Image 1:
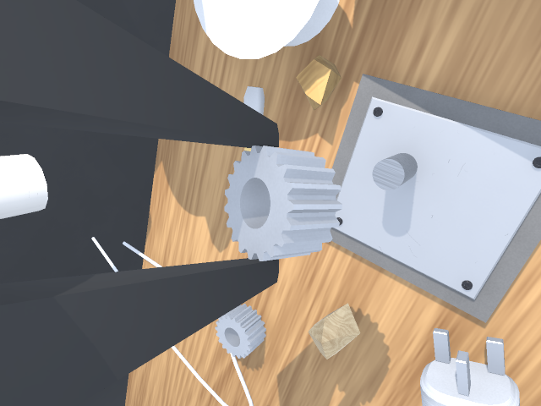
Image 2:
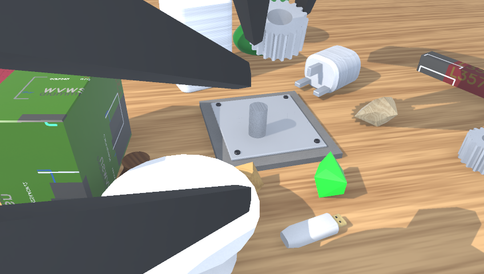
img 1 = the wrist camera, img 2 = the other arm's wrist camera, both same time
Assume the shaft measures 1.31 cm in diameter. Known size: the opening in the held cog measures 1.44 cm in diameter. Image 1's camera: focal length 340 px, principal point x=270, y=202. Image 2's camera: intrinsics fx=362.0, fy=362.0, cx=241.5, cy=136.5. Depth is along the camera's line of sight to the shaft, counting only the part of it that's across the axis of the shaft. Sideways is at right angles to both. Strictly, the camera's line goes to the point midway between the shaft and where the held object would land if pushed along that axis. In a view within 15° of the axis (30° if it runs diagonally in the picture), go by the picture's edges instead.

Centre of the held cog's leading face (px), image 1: x=301, y=203
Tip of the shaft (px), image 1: x=388, y=174
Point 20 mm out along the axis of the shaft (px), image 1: x=371, y=183
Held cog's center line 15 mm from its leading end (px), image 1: x=264, y=203
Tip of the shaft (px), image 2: x=258, y=106
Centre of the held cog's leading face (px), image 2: x=276, y=42
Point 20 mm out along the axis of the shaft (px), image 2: x=260, y=81
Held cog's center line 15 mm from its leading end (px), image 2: x=279, y=22
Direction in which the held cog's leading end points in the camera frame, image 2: [-0.02, 0.56, 0.83]
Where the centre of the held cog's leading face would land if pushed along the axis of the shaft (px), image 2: x=270, y=113
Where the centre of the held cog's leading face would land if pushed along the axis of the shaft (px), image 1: x=359, y=177
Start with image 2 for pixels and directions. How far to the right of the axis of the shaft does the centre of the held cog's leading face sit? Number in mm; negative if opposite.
9
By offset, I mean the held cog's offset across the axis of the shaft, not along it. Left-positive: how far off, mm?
-9 mm
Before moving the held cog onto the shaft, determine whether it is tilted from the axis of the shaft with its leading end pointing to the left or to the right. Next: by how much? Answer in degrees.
Left, 2 degrees
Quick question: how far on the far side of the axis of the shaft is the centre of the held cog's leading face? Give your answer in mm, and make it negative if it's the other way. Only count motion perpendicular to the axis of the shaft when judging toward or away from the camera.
-8
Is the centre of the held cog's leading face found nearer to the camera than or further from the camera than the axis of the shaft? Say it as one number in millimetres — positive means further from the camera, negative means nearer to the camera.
-8
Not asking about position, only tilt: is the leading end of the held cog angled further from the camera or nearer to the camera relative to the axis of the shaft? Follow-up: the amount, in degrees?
Further, 20 degrees
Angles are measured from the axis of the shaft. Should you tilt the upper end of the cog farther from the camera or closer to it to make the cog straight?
farther
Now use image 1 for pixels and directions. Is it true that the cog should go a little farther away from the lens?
No
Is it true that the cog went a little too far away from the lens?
Yes
